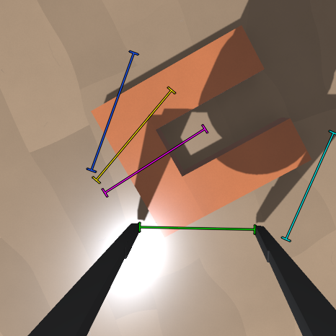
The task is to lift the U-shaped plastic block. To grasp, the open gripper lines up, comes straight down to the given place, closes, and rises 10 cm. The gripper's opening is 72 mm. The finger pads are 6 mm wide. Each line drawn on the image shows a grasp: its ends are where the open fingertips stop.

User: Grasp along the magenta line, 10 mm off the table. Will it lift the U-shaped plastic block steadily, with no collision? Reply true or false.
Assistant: true
